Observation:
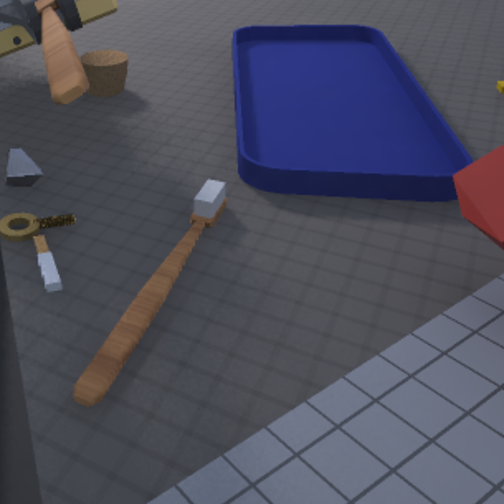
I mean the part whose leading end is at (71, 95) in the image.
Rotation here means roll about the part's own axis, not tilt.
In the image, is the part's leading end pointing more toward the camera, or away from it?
Toward

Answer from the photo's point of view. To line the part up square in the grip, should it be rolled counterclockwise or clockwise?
Clockwise

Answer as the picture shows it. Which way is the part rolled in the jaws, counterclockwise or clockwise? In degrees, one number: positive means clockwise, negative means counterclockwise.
-12.0

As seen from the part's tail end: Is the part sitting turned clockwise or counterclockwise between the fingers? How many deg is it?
12.0° clockwise

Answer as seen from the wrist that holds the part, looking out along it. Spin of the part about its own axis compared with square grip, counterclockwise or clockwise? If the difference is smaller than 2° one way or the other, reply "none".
Clockwise
